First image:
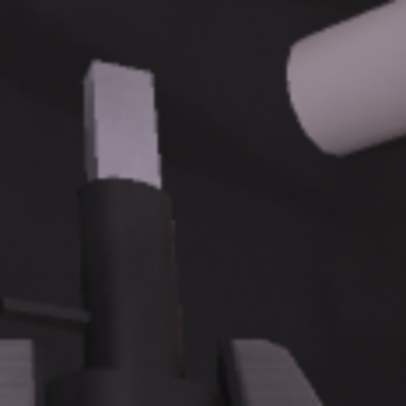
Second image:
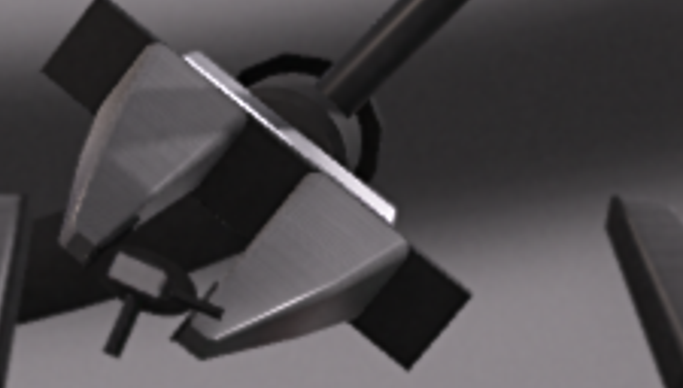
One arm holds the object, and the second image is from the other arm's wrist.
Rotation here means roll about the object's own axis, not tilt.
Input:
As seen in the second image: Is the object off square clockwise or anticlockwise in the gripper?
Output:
anticlockwise
